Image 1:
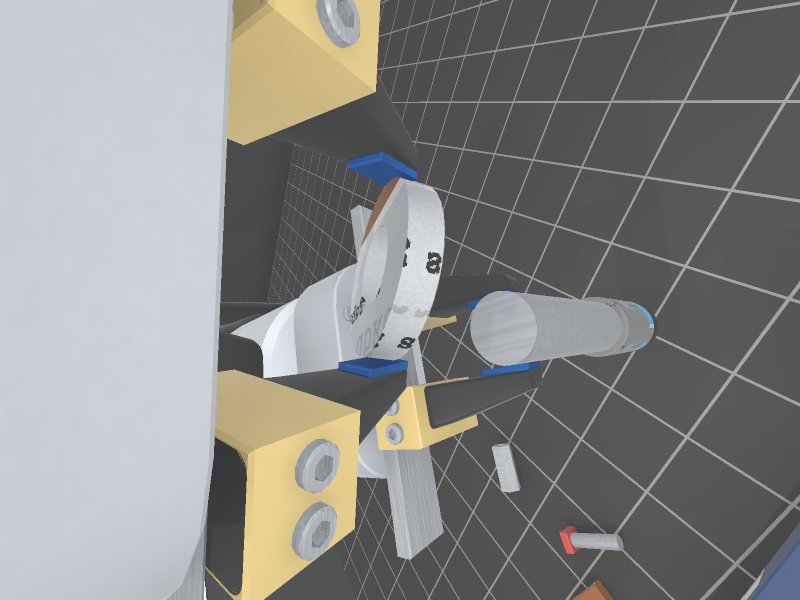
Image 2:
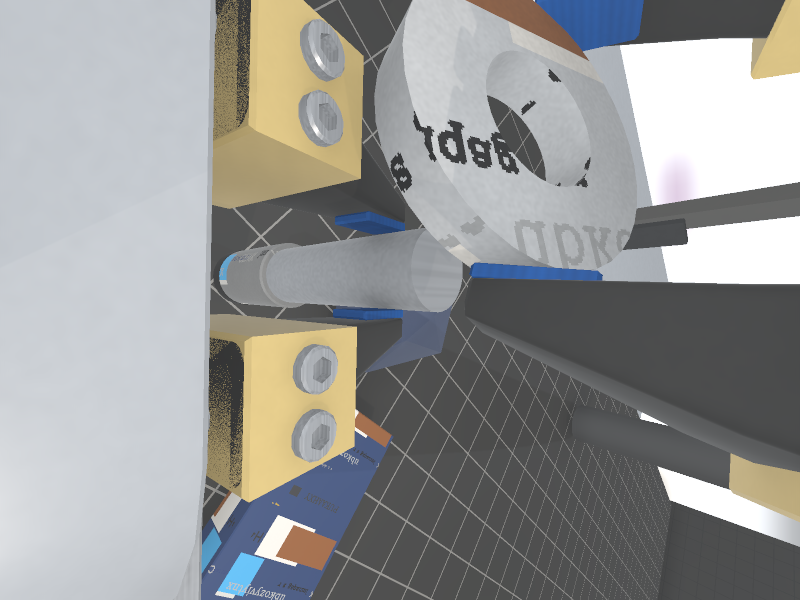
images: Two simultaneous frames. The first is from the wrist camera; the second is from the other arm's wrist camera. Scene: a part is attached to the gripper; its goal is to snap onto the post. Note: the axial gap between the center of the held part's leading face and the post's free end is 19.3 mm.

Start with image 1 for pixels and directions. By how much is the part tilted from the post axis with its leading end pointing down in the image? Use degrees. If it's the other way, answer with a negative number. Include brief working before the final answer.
Leading end at (403, 273)
10 mm back along its center line: (364, 265)
If it were straight, that would be at (371, 269)
The difference has a component of 4.8 px up in the image
At about 4.31 px/mm, that's 4.8 / 4.31 = 1.1 mm
Its rear end leans asin(1.1 / 10) = 6° that way, so its leading end points down in the image
Answer: 6
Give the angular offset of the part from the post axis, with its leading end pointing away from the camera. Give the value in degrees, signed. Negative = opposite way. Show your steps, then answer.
If it were straight, the part would be seen about 48° from end-on
It's seen about 71° from end-on
Its rear end leans 71 - 48 = 23° away from the camera, so its leading end points towards the camera
Answer: -23
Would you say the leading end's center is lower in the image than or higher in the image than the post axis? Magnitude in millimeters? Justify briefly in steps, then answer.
Leading end at (403, 273), post at (500, 327)
Gap along the axis ≈ 19.3 mm
Pushed straight on, it lands at (453, 280)
Its miss has a component of 43.8 px up in the image
Scale that way ≈ 3.74 px/mm
Offset = 43.8 / 3.74 = 11.7 mm
Answer: Higher, 11.7 mm
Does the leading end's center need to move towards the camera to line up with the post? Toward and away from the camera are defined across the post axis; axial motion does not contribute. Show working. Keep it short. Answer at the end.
Image 1: leading end at (403, 273), post at (500, 327)
Image 2: leading end at (500, 152), post at (439, 269)
Let g be the gap along the axis, d the offset away from image 1's camera, and s the offset downward in image 1
s ≈ -11.7 mm
In image 1 it looks 22.5 mm out along the axis: 0.53 g + 0.84 d + 0.11 s = 22.5
In image 2 it looks 9.9 mm out along the axis: 0.8 g - 0.54 d - 0.26 s = 9.9
Solving: g = 19.4 mm, d = 16.1 mm
Answer: Yes
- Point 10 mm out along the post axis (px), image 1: (476, 328)
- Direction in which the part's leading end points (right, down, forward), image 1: [0.93, 0.17, 0.33]
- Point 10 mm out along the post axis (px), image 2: (480, 267)
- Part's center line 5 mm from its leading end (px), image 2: (526, 131)
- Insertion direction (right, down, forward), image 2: [-0.73, -0.03, 0.68]
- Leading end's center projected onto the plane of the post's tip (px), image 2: (407, 179)
